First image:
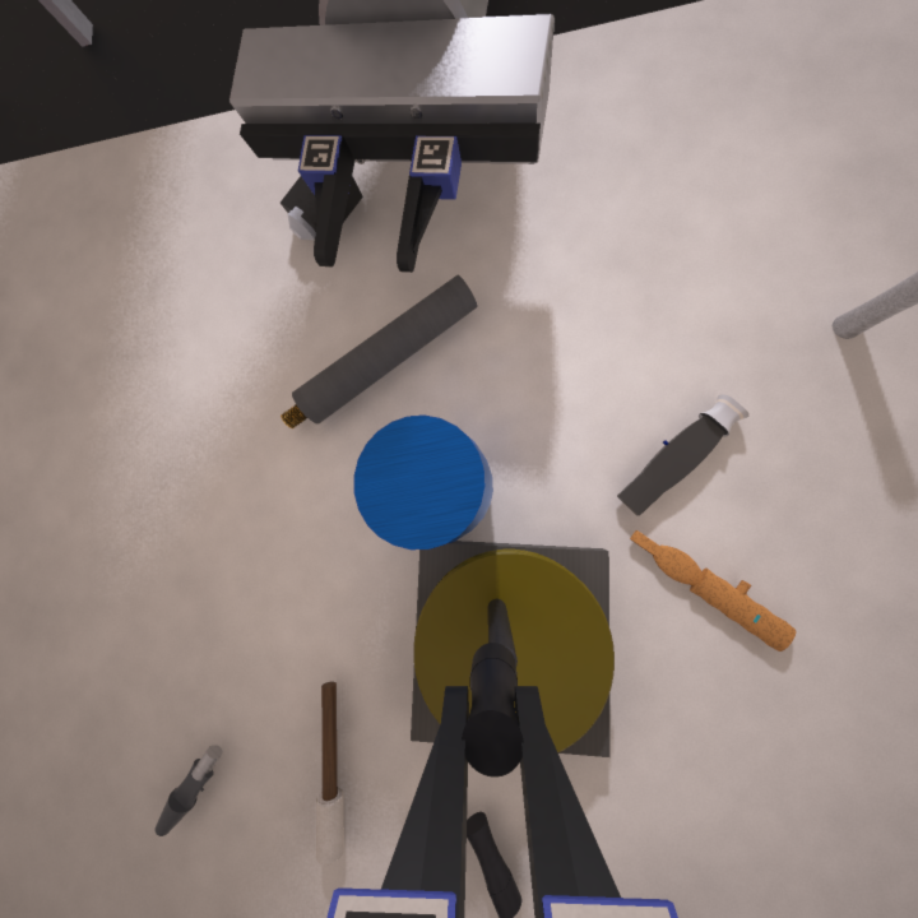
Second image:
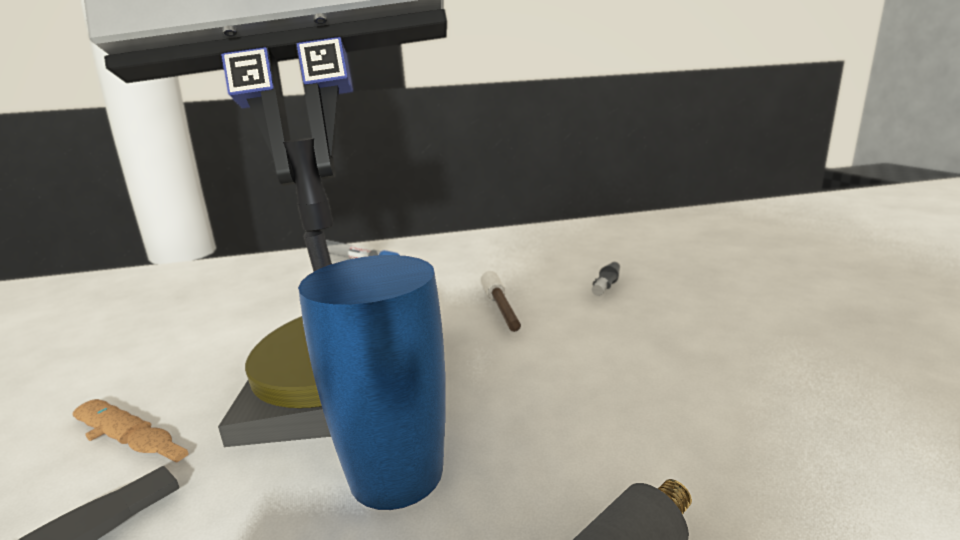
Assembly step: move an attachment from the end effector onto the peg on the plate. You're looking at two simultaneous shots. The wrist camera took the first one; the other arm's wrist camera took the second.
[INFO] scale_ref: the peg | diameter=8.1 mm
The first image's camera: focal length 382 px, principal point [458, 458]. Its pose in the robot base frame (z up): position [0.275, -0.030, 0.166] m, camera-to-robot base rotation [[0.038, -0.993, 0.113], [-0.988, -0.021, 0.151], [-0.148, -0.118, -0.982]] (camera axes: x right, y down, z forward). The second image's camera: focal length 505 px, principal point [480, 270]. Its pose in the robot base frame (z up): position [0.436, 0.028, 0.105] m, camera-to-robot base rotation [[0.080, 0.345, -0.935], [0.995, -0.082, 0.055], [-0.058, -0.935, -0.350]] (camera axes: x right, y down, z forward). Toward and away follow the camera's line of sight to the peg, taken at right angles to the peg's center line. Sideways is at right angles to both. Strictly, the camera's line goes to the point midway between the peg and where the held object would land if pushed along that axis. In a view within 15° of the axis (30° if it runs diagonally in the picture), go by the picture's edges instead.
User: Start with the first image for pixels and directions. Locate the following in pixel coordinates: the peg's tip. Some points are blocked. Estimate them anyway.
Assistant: [503, 663]
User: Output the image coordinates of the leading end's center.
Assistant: [493, 664]
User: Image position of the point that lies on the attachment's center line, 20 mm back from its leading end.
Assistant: [493, 702]
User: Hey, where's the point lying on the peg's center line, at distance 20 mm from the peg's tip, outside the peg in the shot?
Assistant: [507, 699]
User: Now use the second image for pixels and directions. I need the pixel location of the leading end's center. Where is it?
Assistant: [318, 226]
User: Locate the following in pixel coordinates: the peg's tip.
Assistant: [312, 230]
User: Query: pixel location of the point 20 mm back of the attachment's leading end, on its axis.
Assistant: [307, 178]
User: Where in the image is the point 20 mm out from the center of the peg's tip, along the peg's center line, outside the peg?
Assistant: [299, 182]
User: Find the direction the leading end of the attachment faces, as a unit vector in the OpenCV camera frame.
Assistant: [0.11, 0.93, 0.34]
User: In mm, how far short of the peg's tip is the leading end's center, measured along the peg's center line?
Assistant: 0.9 mm
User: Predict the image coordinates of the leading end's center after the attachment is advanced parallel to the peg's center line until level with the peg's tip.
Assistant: [319, 229]
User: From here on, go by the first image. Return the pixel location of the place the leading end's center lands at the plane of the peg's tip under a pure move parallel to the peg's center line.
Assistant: [493, 663]
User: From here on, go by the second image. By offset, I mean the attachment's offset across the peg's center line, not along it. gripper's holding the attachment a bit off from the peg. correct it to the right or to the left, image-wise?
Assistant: to the left
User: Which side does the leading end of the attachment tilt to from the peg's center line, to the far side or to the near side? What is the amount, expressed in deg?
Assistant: 0°
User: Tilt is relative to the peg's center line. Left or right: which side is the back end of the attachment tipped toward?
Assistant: Right
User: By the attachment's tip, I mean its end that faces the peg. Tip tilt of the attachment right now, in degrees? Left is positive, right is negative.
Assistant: +2°
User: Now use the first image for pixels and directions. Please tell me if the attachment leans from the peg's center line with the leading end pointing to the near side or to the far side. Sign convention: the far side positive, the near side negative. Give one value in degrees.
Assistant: 0
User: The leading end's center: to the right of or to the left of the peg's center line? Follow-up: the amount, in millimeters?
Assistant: left, 2.7 mm
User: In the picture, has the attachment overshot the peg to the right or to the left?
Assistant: It has overshot to the left.
